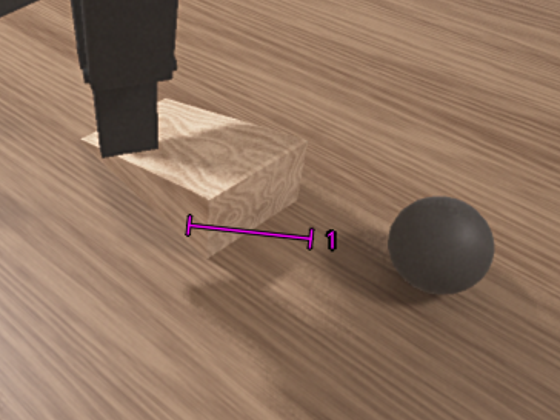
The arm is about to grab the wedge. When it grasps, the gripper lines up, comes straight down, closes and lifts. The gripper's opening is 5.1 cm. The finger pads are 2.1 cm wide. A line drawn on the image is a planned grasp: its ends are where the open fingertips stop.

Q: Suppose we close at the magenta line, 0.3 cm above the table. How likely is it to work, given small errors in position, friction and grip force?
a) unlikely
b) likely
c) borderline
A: a
